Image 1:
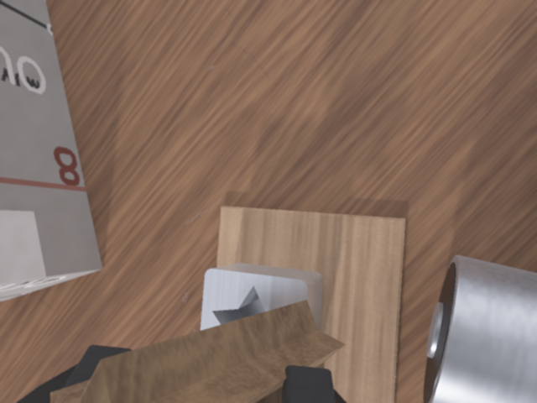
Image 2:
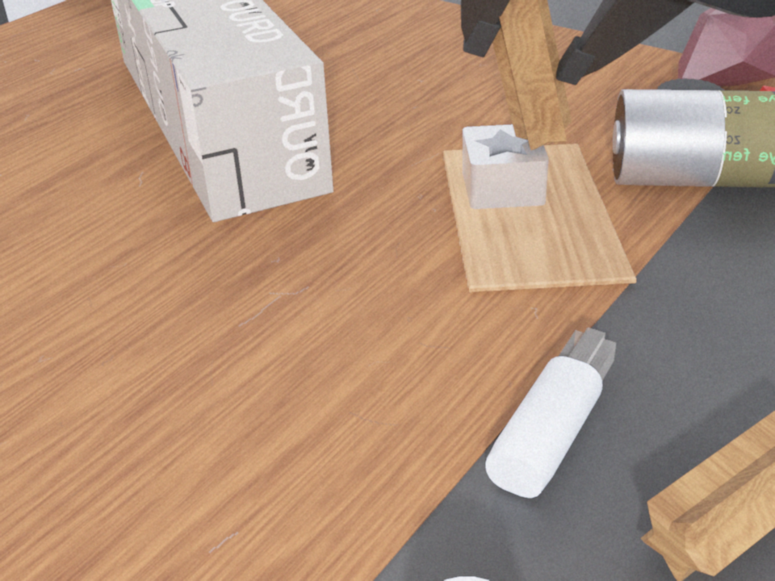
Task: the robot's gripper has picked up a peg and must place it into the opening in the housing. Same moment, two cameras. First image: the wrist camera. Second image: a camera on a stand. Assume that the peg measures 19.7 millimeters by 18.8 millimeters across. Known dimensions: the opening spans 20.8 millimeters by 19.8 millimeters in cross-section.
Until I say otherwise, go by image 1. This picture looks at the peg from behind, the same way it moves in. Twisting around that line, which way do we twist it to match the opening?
Counterclockwise.
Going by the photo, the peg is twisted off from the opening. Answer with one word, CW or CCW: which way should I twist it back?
CCW
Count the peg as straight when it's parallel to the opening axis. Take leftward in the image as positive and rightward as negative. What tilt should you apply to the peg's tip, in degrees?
15°
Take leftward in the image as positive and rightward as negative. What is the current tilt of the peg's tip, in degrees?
-15°
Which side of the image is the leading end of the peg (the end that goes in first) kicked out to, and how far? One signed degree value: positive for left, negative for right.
-15°
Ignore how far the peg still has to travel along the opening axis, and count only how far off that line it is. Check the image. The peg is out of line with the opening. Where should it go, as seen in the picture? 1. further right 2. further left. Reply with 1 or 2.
2
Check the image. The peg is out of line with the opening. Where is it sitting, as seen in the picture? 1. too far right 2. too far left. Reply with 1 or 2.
1
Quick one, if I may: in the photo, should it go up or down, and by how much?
Up, 1.4 mm
